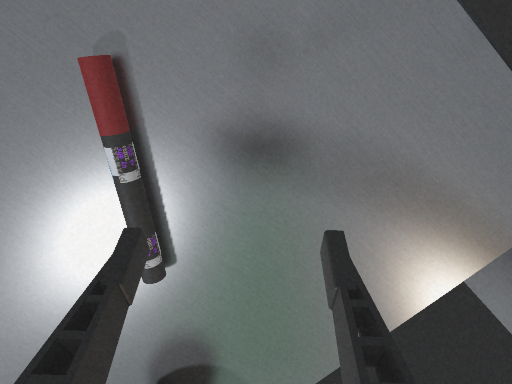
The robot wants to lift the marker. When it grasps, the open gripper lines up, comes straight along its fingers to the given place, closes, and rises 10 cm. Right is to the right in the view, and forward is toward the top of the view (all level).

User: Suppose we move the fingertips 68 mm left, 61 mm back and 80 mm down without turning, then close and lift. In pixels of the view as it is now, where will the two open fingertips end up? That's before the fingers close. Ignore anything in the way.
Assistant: (98, 254) and (191, 255)

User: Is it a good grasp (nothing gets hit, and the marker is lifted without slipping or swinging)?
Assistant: Yes

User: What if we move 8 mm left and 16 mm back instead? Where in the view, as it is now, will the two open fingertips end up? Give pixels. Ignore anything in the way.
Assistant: (131, 276) and (296, 279)

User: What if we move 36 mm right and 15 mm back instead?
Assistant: (247, 275) and (415, 277)

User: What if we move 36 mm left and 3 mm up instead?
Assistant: (41, 242) and (217, 244)

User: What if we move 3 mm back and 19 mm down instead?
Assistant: (163, 221) and (313, 223)

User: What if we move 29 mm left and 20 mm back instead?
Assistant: (77, 282) and (239, 285)

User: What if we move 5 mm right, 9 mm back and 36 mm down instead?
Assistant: (185, 215) and (317, 217)

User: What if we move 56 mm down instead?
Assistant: (183, 182) and (303, 184)

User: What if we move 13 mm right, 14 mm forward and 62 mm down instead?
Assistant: (209, 153) and (329, 154)
